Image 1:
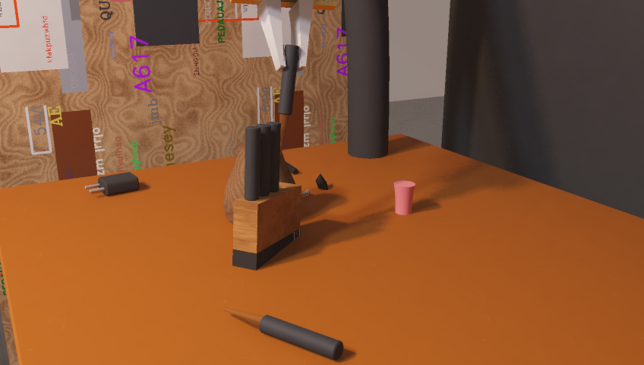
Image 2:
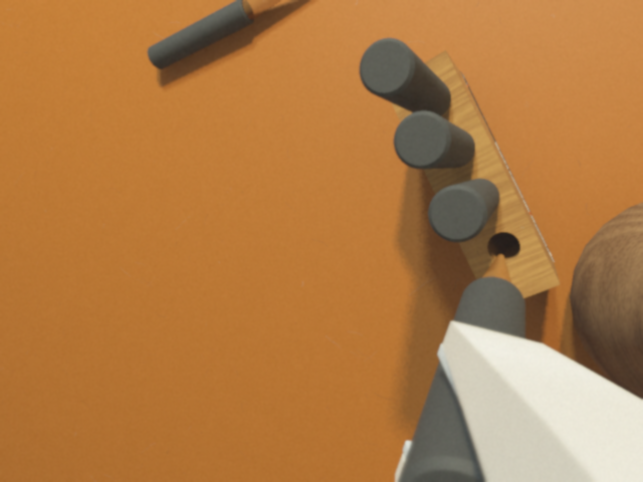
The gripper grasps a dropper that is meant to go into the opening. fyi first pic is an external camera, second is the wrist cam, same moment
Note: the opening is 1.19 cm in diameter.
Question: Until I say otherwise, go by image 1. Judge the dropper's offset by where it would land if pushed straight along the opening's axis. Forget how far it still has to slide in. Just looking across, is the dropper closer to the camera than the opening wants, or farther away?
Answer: closer

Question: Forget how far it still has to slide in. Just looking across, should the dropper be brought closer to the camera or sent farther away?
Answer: farther away

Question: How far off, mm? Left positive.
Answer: 2 mm

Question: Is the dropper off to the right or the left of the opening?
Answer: It's off to the left.

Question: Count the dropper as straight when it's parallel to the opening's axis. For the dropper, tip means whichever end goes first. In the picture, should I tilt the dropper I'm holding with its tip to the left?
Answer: No

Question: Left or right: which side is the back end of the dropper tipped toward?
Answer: Right

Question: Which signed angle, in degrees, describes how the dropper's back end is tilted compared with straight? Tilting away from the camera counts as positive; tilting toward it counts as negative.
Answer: +3°

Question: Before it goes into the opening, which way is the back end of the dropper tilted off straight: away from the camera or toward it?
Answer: The back end is tilted 3° away from the camera.
